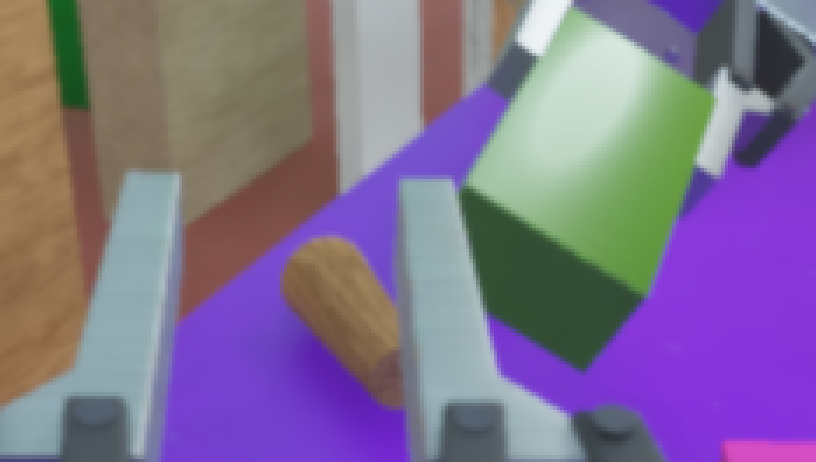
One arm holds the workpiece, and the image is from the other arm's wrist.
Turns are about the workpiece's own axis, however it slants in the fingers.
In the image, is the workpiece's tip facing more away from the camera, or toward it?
Toward

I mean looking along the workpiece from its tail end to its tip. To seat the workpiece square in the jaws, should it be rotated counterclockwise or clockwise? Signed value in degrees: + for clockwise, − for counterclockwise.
-3.4

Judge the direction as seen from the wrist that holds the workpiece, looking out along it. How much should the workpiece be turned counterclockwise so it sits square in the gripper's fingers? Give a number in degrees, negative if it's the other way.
+3.4

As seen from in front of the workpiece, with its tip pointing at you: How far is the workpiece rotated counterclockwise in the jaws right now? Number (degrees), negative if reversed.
+3.4
